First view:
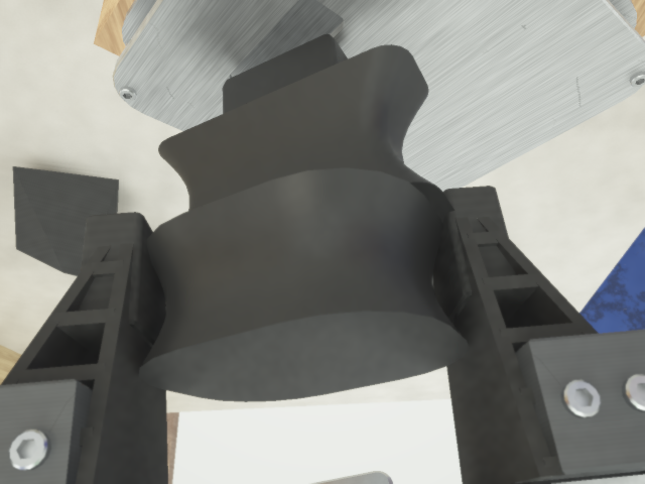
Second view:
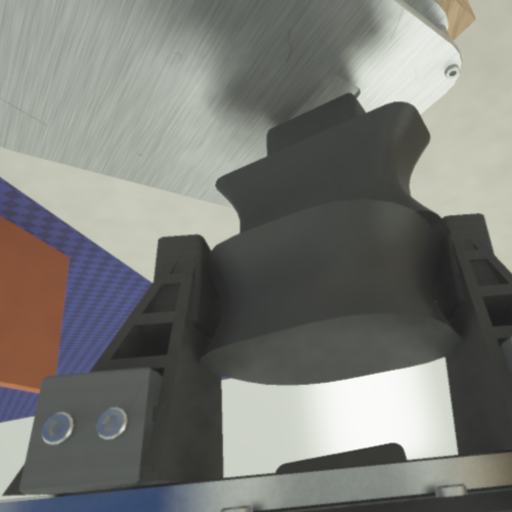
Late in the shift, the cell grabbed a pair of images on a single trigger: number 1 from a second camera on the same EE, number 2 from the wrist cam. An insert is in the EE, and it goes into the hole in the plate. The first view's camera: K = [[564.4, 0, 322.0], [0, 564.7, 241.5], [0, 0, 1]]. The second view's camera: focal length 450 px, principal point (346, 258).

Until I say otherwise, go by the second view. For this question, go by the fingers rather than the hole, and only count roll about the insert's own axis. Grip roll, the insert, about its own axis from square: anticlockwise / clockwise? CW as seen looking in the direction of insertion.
Anticlockwise
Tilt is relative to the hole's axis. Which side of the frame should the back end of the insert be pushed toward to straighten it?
Right
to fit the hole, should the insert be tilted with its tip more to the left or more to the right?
left
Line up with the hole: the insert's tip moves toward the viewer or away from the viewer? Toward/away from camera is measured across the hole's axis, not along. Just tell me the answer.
Away
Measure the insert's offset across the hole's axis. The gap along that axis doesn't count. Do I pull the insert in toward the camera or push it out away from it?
Push it out away from the camera, 2.0 mm.
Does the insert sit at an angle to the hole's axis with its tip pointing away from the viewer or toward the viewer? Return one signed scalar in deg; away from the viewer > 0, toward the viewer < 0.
1.2
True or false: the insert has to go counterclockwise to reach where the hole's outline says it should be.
True.
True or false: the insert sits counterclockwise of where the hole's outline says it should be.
False.
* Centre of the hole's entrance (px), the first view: (283, 52)
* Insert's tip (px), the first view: (284, 69)
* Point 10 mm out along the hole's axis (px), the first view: (282, 87)
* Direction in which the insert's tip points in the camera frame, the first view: [-0.09, -0.89, 0.45]
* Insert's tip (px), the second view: (315, 121)
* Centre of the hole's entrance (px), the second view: (314, 118)
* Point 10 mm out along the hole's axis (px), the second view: (319, 145)
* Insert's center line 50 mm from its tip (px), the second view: (328, 287)
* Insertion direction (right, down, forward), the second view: [-0.16, -0.89, 0.43]
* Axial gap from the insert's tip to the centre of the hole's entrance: 3.1 mm
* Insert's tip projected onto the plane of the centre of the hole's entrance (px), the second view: (313, 112)
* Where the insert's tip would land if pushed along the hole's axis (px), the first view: (284, 59)
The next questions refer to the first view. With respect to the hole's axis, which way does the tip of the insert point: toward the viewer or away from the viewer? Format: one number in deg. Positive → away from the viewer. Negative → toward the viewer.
-0.7
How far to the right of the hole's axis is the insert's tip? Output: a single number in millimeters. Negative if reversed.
0.2
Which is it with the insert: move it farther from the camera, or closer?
Move it closer to the camera, 2.0 mm.
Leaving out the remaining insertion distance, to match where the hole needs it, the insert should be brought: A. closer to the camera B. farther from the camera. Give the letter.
A
